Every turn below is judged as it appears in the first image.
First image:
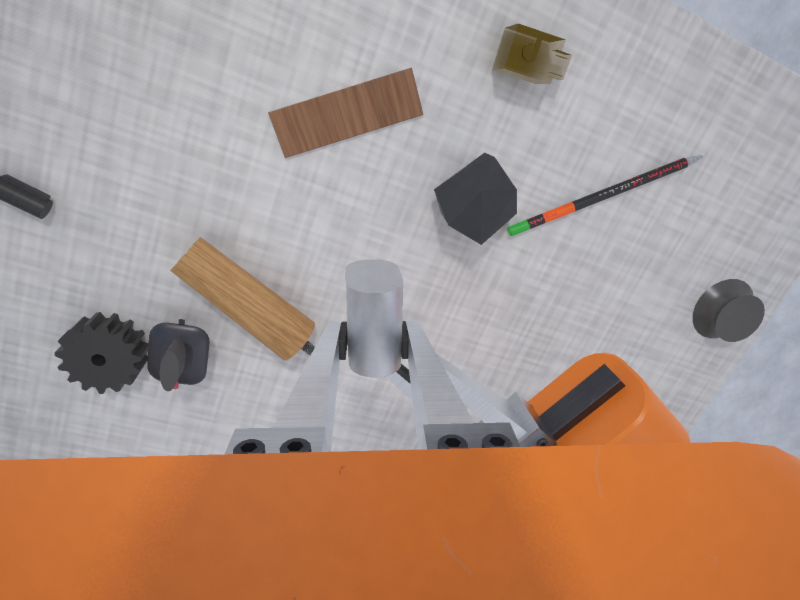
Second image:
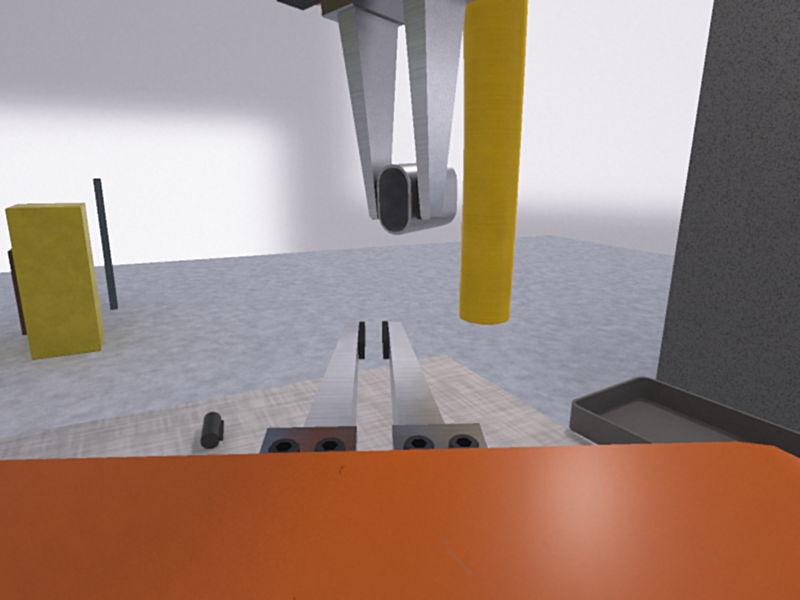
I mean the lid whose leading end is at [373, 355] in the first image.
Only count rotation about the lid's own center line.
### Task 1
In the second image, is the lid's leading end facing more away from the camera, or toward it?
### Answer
Toward
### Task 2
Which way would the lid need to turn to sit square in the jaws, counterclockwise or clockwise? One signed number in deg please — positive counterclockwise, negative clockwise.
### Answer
-5
